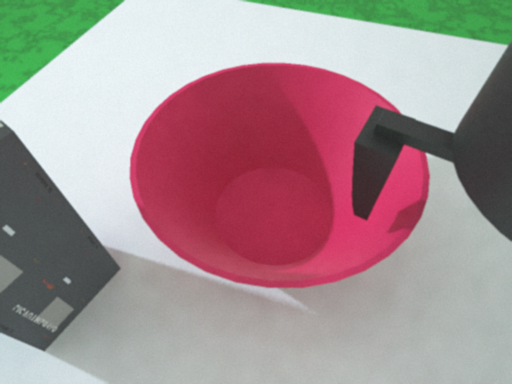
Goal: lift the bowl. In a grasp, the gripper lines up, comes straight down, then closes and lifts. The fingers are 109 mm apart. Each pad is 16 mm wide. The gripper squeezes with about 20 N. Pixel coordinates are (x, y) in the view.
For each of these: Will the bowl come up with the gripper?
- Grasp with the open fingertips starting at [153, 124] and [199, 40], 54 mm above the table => No
